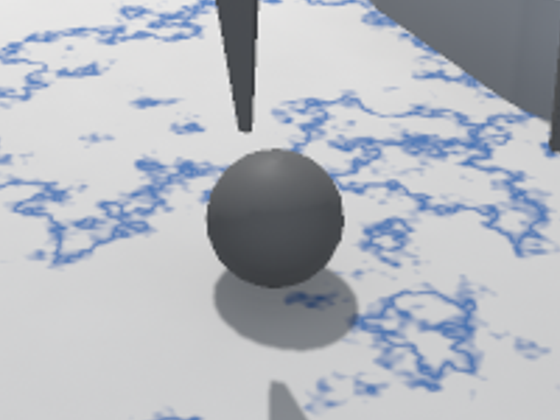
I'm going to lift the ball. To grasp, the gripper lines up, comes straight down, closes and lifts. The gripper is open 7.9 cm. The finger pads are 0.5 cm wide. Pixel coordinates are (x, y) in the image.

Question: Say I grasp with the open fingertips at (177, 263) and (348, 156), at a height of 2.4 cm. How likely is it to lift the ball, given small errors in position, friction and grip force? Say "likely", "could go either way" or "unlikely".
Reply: likely
